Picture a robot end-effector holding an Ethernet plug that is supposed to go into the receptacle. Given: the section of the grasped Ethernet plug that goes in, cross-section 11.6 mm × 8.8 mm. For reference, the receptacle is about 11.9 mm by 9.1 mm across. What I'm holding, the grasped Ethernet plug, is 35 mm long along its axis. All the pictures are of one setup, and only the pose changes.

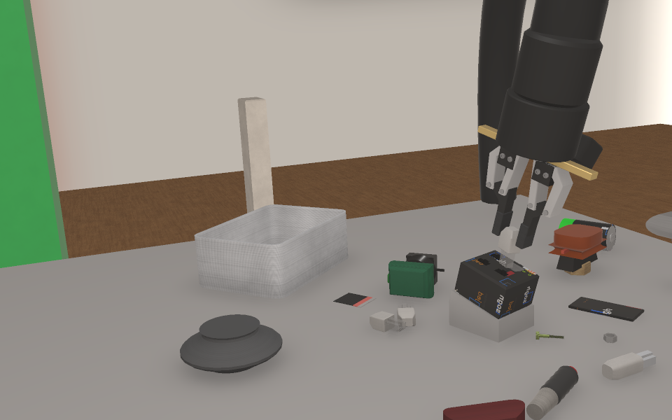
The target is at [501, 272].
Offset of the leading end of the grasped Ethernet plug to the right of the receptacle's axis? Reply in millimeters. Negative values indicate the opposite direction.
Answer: 2
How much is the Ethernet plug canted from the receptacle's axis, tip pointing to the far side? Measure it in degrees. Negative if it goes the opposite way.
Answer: -6
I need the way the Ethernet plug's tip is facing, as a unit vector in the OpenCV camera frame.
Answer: [-0.11, 0.94, 0.33]

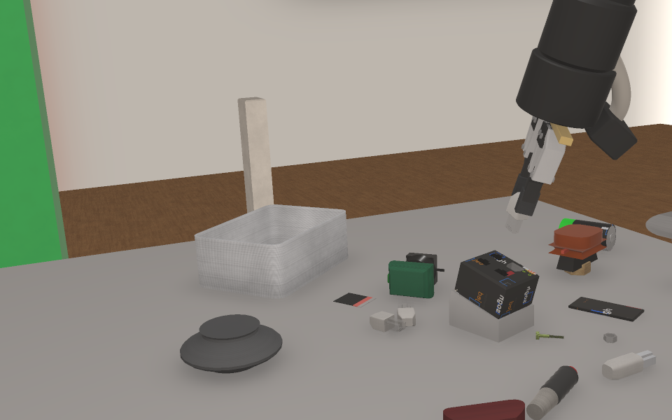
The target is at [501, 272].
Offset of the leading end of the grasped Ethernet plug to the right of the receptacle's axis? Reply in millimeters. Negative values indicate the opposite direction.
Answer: -1
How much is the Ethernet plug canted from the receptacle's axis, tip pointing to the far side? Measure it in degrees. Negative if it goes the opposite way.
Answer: 1
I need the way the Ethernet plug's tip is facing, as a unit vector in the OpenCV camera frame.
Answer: [-0.20, 0.86, 0.46]

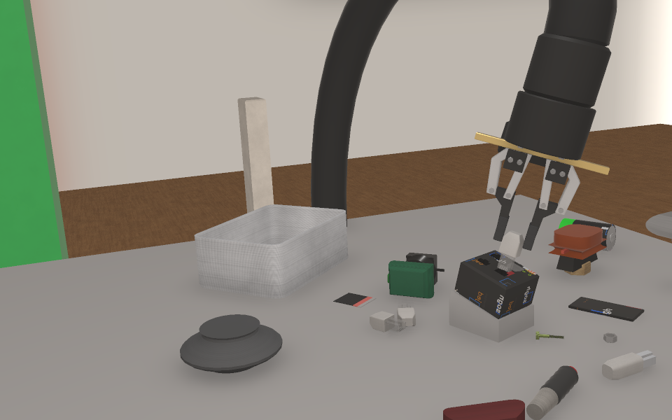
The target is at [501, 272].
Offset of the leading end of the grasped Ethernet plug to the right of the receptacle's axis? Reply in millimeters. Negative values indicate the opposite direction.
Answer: 2
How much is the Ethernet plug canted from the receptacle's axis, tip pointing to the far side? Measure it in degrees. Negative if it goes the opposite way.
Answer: -12
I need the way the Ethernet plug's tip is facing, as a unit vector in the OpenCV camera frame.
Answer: [-0.23, 0.94, 0.24]

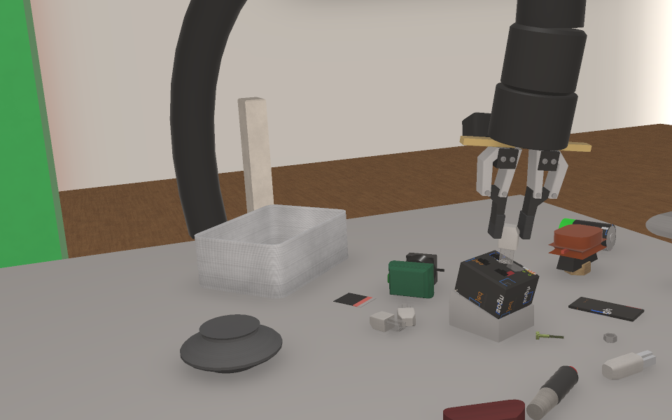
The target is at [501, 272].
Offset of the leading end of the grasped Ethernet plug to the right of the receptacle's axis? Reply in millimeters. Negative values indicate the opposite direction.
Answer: 2
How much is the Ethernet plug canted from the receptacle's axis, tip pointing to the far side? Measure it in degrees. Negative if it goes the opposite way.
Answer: -4
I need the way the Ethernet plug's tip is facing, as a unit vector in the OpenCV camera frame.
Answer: [-0.03, 0.94, 0.33]

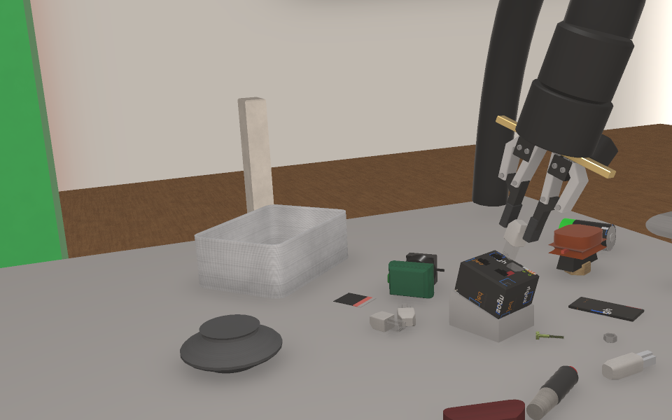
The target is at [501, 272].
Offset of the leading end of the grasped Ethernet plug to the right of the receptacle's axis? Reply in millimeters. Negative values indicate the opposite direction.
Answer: 2
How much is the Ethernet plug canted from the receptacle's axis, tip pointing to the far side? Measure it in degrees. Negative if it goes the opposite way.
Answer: -2
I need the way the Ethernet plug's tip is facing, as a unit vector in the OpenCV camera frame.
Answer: [-0.23, 0.88, 0.42]

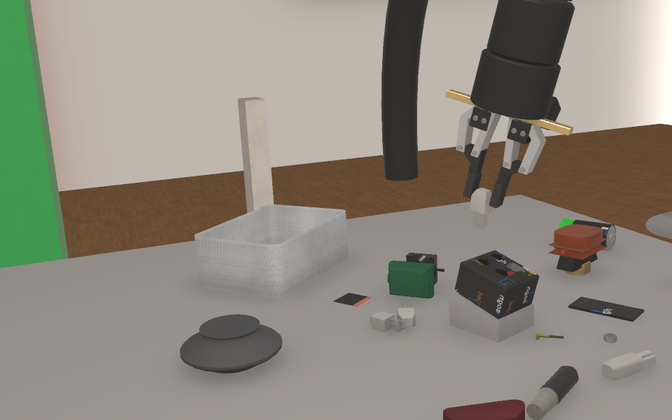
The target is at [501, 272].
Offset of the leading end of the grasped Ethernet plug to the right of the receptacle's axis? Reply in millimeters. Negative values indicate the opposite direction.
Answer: -29
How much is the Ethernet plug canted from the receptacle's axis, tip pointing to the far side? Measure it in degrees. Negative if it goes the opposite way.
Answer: -3
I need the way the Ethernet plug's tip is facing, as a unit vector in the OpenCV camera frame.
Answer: [-0.03, 0.93, 0.36]

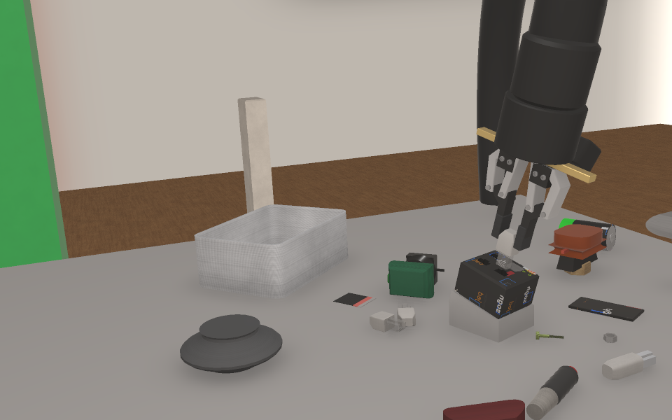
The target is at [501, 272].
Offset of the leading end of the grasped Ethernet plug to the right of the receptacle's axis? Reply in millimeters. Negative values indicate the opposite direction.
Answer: 0
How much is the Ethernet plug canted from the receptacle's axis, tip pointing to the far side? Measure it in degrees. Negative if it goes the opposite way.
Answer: 0
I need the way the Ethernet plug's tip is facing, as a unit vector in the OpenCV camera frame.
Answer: [-0.12, 0.90, 0.43]

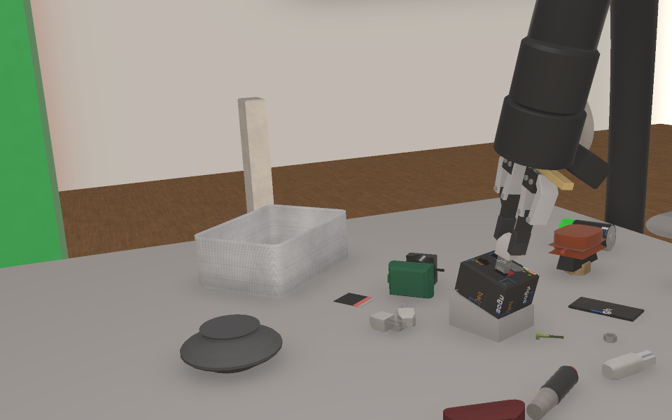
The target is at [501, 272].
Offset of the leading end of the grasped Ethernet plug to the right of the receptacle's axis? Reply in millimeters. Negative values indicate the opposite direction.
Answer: 0
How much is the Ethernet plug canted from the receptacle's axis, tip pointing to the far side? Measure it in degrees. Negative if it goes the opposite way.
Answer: 0
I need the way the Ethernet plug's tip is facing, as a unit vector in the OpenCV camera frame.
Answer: [-0.12, 0.90, 0.43]
